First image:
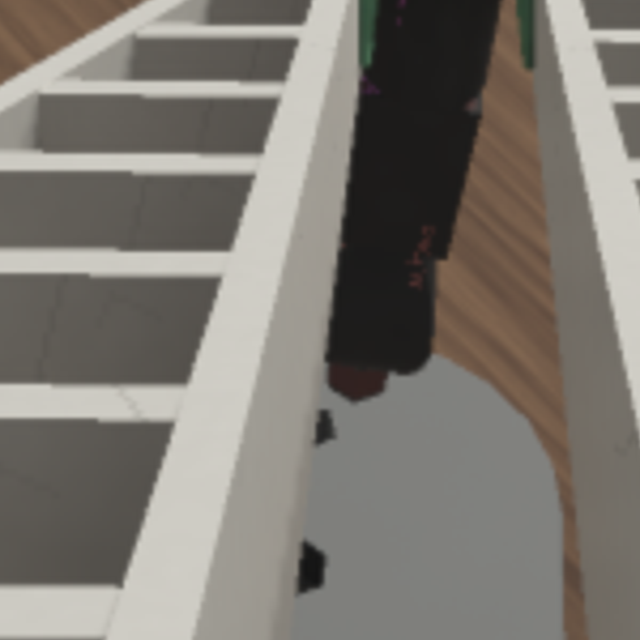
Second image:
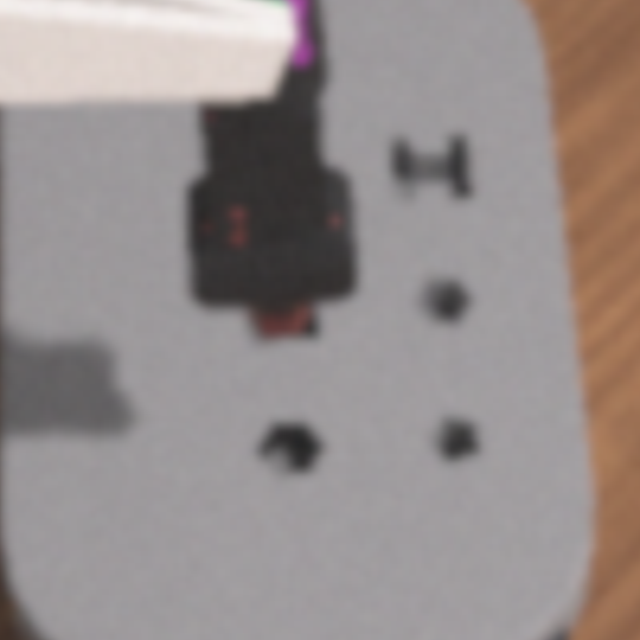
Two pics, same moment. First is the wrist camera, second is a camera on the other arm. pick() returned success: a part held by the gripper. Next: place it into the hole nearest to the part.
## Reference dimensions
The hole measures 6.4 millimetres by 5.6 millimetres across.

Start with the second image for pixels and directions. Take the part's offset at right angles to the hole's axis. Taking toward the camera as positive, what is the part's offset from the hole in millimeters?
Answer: 1.3 mm
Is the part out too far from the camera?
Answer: No
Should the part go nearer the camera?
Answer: No
